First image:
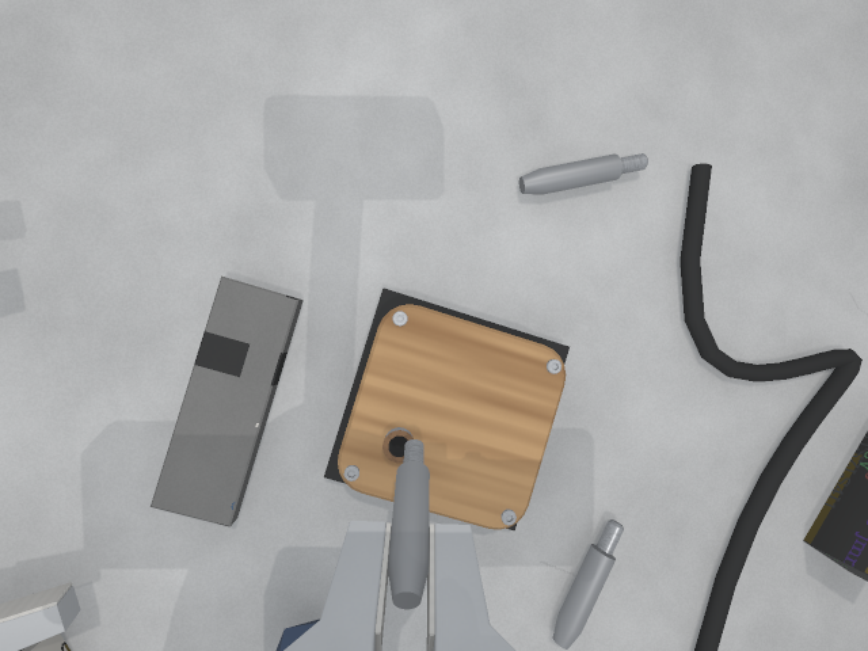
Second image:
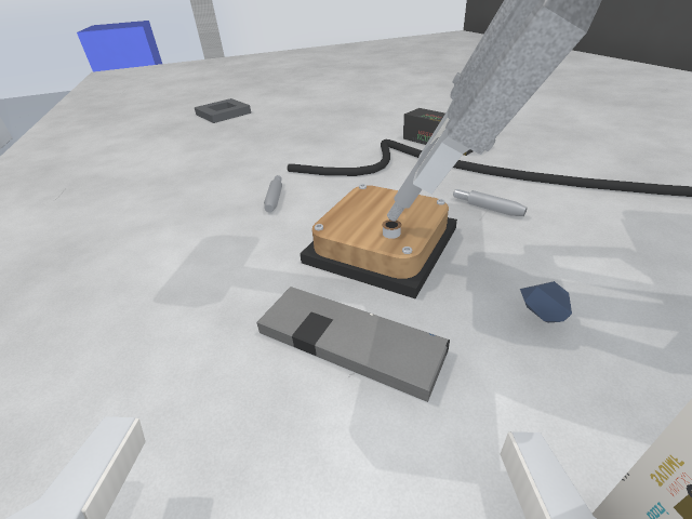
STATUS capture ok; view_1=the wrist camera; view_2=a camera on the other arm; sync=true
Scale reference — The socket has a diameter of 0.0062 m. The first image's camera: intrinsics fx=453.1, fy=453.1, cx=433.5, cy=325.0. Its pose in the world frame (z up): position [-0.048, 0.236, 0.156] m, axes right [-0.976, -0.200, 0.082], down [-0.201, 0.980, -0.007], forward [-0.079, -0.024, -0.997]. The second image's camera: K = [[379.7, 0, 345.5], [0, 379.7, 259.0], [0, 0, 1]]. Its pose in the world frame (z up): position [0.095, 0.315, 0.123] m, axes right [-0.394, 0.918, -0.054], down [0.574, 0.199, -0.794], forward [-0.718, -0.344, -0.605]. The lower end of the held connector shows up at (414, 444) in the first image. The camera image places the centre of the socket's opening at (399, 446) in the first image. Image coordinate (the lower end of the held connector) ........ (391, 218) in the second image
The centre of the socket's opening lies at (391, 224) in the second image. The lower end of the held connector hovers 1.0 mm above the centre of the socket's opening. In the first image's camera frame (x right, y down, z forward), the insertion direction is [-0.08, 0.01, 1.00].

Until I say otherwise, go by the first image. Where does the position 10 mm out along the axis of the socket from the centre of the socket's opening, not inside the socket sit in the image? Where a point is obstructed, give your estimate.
(399, 456)

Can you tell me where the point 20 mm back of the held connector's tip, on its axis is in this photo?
(411, 500)

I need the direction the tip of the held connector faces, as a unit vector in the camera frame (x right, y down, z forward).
[0.00, -0.46, 0.89]

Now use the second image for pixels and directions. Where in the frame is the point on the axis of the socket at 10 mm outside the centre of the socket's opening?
(392, 206)

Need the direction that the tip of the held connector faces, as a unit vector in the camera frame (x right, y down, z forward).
[-0.39, 0.62, 0.68]

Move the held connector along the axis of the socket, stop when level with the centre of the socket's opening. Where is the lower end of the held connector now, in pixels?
(391, 219)

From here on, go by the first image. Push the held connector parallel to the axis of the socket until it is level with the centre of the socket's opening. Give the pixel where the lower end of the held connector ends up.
(414, 443)

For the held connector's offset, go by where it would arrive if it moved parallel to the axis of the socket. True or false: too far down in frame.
False

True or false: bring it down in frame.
True

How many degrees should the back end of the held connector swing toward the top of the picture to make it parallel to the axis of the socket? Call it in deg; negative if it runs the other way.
28

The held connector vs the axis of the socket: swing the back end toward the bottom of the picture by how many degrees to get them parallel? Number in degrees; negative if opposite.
-28

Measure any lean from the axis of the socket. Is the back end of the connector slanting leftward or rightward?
It slants leftward.

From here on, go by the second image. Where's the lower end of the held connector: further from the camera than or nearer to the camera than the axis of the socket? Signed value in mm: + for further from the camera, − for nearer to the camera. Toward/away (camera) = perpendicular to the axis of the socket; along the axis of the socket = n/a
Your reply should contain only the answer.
4.5

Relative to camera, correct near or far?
Near
